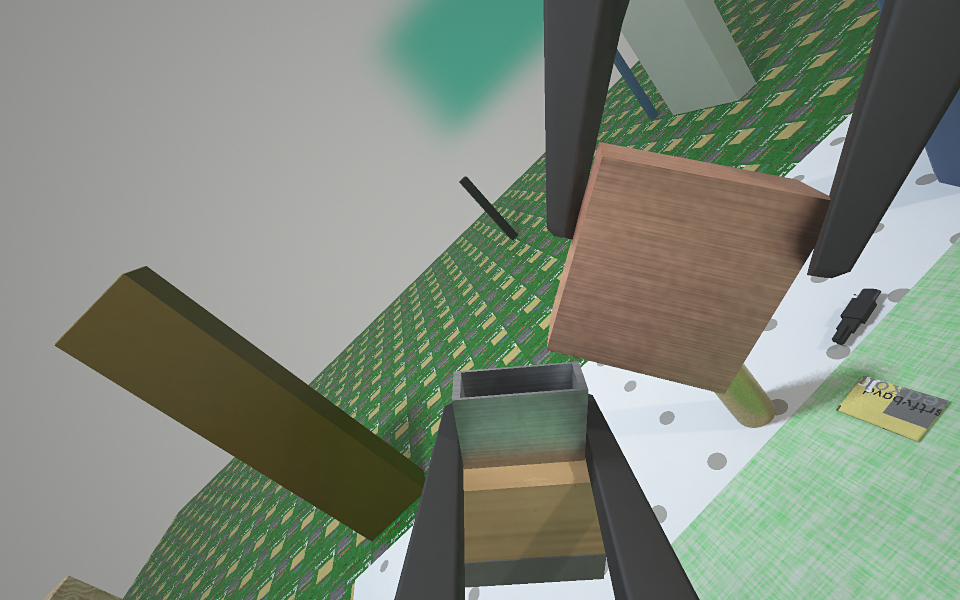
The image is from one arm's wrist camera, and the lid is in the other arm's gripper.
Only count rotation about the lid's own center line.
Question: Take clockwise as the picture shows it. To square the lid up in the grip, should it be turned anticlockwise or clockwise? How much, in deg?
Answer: clockwise, 23 deg
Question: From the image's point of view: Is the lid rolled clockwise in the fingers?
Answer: no
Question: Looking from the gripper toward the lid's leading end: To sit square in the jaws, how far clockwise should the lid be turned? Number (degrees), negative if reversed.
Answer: 23
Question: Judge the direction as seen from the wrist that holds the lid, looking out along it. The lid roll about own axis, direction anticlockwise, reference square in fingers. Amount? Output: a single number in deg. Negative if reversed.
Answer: 23
